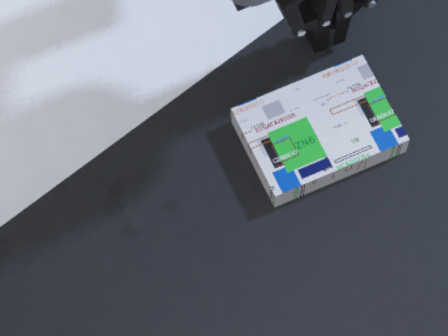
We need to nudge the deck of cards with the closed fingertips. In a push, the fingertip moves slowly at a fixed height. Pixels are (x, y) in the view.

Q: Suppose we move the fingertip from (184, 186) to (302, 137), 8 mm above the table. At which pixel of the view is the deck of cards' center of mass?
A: (318, 130)

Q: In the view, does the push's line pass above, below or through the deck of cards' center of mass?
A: Through it

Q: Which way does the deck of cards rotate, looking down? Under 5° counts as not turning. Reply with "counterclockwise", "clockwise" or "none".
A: none
